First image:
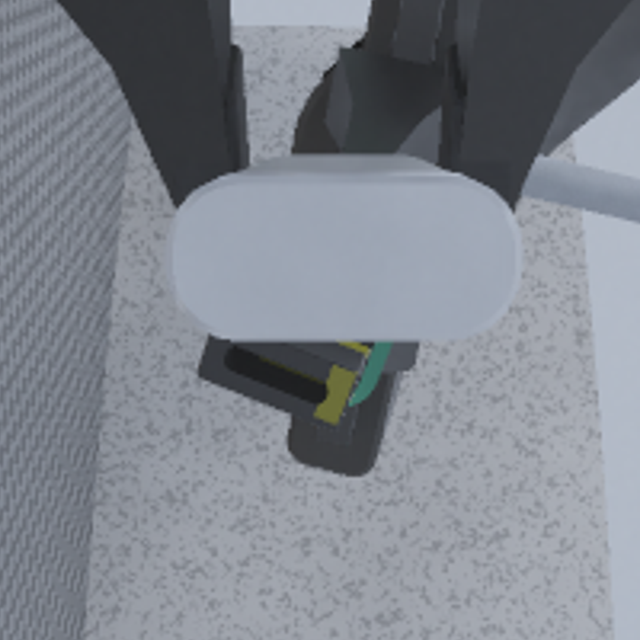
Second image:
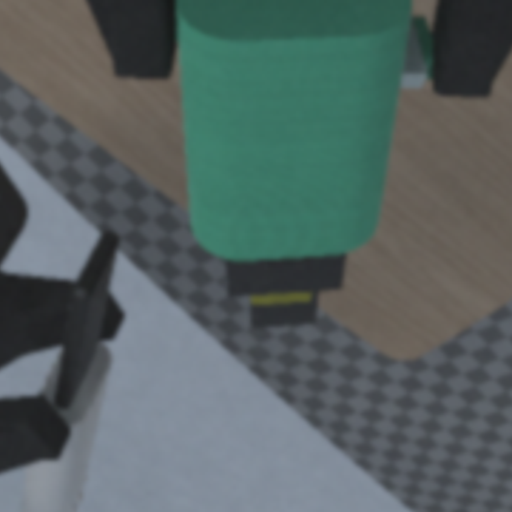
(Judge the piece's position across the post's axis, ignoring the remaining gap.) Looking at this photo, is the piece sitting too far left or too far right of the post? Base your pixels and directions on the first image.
It's sitting too far left.

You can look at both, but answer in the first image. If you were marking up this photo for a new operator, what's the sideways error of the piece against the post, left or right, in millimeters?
Left, 11.0 mm

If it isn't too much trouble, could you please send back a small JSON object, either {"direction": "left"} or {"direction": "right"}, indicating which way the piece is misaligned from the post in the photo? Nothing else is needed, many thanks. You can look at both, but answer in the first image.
{"direction": "left"}

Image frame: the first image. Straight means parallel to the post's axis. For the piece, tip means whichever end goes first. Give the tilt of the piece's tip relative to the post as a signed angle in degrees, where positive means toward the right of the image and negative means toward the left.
-10.2°

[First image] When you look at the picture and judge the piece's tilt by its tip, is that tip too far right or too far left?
The tip is too far left.

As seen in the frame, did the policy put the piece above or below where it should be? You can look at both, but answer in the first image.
Below

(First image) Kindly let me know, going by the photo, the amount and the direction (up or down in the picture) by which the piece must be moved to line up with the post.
Up, 30.8 mm

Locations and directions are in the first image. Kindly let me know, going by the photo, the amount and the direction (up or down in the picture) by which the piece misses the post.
Down, 30.8 mm

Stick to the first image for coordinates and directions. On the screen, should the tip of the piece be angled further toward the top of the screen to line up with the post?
Yes
